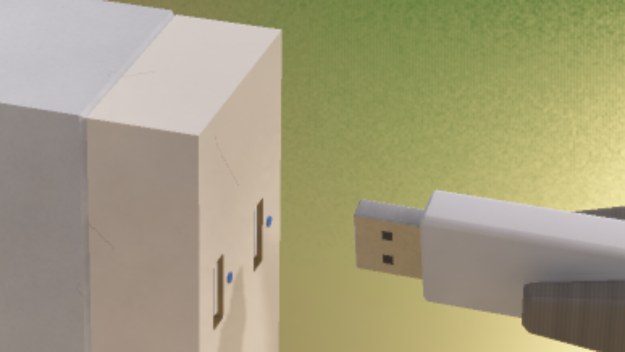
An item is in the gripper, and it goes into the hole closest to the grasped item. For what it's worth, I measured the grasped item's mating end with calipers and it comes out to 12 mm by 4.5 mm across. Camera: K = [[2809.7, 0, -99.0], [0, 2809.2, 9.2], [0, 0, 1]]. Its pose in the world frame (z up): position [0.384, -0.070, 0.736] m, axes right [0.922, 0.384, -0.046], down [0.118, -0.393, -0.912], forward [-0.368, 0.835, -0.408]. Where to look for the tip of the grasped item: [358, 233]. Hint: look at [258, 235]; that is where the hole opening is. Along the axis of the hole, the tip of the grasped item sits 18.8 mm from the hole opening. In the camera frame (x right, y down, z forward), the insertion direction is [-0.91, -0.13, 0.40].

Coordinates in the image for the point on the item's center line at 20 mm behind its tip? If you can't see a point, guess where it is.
[475, 253]
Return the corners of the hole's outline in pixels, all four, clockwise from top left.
[263, 196], [262, 260], [253, 273], [253, 209]
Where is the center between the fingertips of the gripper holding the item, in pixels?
[525, 272]
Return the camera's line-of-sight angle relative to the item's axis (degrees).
76
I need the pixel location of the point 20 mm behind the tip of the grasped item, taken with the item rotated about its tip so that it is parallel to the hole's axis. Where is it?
[475, 253]
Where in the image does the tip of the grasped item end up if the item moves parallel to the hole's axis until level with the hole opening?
[251, 215]
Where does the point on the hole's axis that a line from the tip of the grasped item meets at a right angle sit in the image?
[363, 253]
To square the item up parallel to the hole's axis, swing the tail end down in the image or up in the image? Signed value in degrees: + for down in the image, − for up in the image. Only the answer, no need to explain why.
0
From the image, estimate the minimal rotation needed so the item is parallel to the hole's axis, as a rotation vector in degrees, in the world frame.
[0, 0, 0]
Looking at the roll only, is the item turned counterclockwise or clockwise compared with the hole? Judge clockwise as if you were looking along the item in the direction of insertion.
Counterclockwise
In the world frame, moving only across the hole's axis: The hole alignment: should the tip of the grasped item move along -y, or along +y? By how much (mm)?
4 mm +y
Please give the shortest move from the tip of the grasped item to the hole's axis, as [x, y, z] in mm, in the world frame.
[0.1, 3.7, -5.8]
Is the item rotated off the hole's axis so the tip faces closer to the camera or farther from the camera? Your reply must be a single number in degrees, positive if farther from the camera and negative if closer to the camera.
0
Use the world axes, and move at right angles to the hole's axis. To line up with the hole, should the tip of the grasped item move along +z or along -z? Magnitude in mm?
6 mm -z
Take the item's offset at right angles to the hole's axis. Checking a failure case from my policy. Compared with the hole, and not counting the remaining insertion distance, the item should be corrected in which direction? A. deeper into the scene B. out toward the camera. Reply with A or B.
A
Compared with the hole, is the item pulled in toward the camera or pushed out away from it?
Pulled in
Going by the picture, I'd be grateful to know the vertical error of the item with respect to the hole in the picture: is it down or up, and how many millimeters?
Up, 3 mm
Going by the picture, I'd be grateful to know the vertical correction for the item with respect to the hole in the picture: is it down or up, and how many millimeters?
Down, 3 mm
